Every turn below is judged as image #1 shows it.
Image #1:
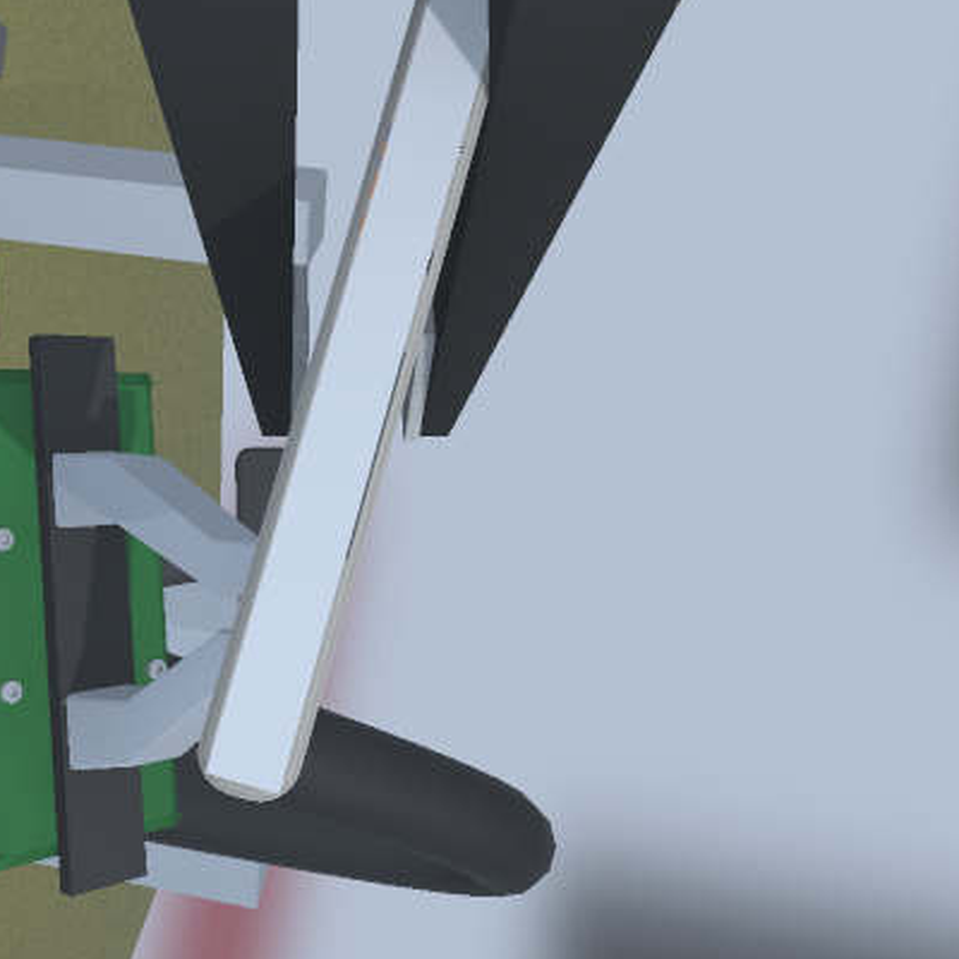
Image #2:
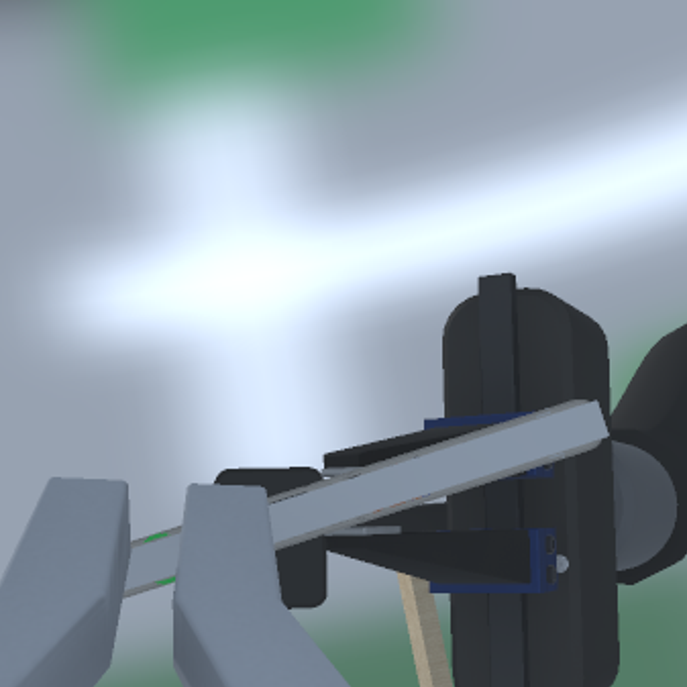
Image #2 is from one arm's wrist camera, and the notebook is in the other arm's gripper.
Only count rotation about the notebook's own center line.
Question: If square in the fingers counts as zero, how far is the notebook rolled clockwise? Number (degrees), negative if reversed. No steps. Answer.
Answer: 16.1
